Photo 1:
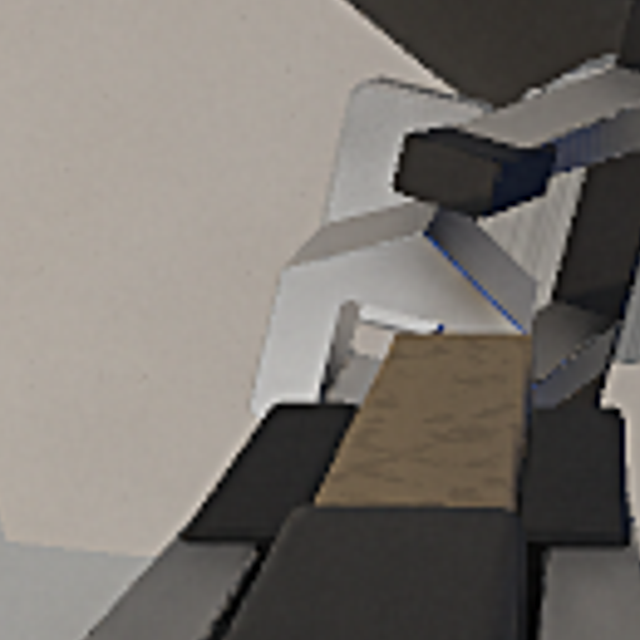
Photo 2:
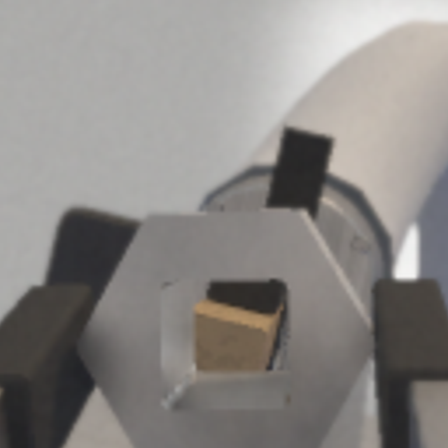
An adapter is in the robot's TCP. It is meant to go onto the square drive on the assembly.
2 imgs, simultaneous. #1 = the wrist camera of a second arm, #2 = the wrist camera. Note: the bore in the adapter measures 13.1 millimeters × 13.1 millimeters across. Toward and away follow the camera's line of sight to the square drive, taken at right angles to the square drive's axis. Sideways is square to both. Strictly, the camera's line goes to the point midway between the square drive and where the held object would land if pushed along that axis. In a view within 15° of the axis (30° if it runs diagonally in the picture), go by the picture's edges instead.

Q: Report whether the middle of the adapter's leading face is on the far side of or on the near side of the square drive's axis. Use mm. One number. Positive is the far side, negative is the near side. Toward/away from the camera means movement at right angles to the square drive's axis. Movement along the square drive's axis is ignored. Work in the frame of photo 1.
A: 7.3

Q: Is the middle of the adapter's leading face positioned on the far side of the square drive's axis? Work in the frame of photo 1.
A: Yes

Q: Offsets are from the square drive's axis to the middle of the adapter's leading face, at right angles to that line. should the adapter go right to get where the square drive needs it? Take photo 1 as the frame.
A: yes

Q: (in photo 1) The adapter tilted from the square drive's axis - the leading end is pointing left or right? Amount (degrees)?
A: 0 degrees

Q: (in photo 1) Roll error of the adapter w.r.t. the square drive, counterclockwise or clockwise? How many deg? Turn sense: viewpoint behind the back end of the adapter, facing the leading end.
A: Counterclockwise, 15 degrees
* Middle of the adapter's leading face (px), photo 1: (387, 373)
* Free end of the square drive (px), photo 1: (464, 400)
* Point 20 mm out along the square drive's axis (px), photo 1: (479, 346)
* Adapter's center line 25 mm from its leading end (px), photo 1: (412, 319)
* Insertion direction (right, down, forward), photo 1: [0.00, 0.21, -0.98]
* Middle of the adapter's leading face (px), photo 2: (246, 319)
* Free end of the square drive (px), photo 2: (215, 362)
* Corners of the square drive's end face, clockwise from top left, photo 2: (184, 309), (267, 330), (247, 415), (164, 394)
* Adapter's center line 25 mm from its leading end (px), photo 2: (227, 342)
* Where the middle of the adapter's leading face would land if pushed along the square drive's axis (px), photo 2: (259, 302)
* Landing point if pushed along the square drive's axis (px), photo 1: (355, 443)
